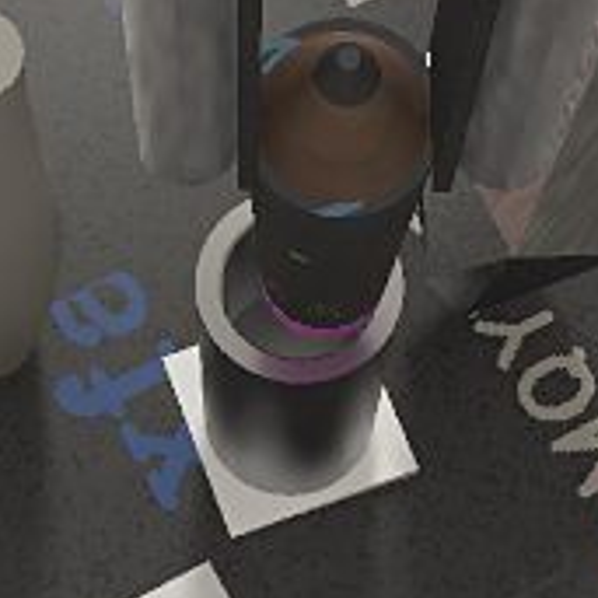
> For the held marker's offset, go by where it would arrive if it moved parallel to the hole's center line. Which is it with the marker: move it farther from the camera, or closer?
Move it farther from the camera, 2 mm.
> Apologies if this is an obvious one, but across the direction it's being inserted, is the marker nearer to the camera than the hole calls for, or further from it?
nearer
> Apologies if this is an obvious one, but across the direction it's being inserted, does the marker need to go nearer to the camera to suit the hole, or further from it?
further
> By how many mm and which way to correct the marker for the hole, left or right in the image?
4 mm left
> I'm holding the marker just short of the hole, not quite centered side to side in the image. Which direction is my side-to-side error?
Rightward.
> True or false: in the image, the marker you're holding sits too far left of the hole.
False
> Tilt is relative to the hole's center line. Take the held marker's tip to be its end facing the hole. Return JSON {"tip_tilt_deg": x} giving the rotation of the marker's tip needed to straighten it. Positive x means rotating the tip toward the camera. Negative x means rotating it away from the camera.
{"tip_tilt_deg": 13}
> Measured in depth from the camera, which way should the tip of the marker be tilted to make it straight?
Toward the camera
